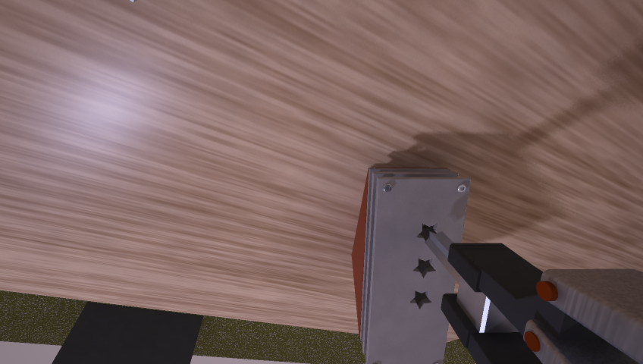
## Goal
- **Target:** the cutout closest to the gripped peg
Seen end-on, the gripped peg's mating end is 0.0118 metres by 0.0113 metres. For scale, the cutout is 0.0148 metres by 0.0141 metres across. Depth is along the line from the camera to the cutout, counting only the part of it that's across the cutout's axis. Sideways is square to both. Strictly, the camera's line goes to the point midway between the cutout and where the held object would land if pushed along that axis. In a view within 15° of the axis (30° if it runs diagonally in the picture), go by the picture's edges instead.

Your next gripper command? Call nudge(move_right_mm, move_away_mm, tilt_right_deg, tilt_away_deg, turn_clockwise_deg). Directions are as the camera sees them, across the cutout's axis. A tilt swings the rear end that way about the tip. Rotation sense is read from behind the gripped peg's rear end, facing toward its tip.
nudge(-0.2, -0.1, 0, 0, 0)
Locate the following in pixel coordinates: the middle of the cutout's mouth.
(428, 233)
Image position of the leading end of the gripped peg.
(434, 238)
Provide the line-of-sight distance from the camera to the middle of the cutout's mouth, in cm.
17.7 cm
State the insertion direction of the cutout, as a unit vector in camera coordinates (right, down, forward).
[-0.02, -0.25, 0.97]
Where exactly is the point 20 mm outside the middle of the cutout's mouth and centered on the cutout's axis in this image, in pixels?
(443, 249)
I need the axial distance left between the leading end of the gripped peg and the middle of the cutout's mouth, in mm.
7 mm
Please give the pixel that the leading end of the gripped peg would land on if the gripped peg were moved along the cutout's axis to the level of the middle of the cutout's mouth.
(429, 233)
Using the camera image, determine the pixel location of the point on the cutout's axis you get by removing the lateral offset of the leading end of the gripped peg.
(433, 238)
